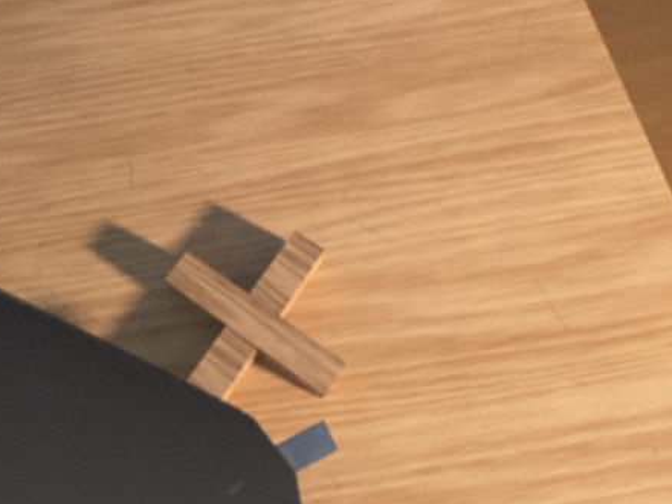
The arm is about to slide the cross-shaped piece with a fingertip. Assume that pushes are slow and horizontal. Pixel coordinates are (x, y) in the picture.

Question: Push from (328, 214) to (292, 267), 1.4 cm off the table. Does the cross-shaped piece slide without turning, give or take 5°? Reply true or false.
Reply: true
